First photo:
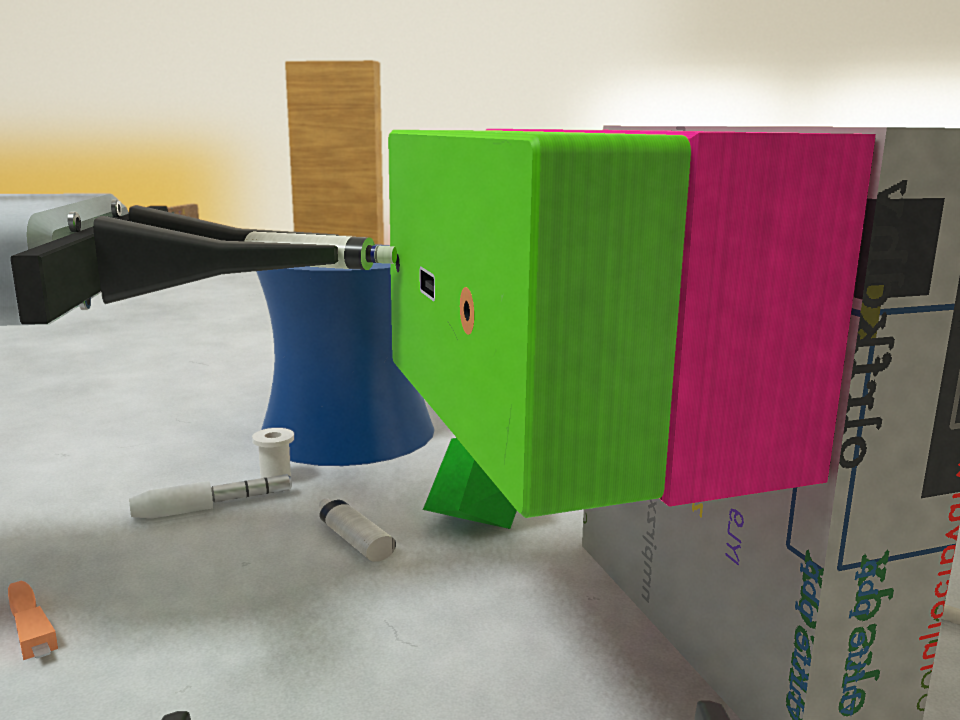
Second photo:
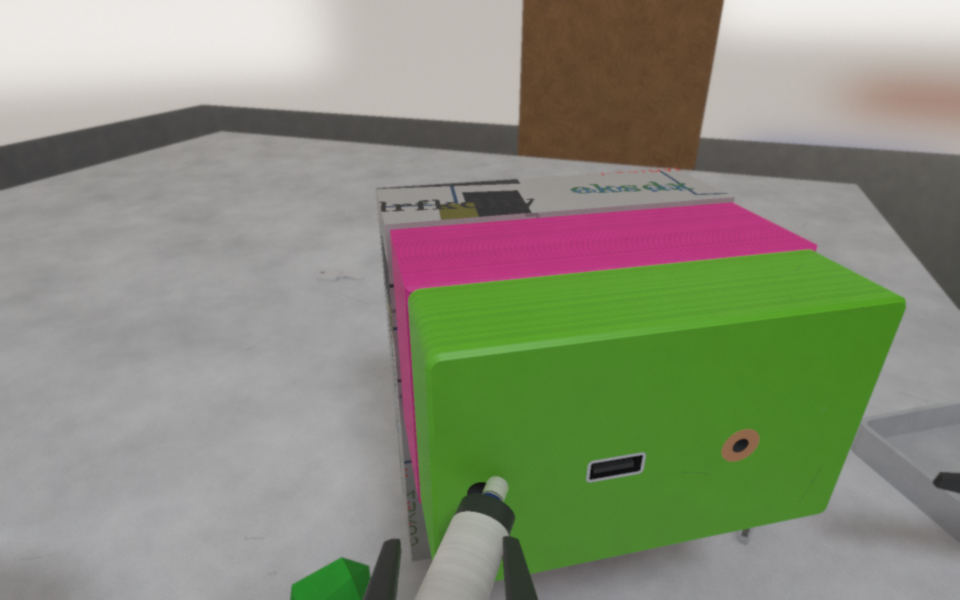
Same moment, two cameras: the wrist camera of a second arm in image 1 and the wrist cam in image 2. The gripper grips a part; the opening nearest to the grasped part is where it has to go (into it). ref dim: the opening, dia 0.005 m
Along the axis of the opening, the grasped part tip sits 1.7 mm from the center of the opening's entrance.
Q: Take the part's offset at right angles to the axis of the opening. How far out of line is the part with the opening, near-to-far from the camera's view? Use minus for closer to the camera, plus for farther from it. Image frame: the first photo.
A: -4.1 mm

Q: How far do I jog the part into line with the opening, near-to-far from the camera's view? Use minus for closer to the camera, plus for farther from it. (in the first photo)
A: +4.1 mm

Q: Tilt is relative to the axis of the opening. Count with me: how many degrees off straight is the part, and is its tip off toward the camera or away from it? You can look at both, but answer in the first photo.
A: 31 degrees, toward the camera.

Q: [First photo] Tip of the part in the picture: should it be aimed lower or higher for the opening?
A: higher

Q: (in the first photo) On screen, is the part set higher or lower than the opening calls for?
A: higher

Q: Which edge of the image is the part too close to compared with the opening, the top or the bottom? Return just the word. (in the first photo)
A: top

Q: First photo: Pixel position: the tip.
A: [394, 255]

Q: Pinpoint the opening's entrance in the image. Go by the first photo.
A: [397, 263]

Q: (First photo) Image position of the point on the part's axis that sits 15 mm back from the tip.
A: [342, 252]

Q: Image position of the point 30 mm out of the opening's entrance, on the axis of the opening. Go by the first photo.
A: [286, 267]

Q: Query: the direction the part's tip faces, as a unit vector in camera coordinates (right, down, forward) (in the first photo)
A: [0.97, 0.08, -0.21]

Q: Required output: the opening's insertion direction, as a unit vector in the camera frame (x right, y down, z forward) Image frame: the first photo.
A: [0.95, -0.08, 0.31]

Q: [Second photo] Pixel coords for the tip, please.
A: [498, 484]

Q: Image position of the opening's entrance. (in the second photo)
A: [479, 491]

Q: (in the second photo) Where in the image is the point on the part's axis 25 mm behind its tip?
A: [456, 587]

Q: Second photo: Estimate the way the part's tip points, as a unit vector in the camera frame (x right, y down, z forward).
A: [0.32, -0.43, 0.84]

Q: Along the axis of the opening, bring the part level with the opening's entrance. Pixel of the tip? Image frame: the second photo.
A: [496, 478]

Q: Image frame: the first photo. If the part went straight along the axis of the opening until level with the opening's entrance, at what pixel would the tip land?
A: [400, 255]
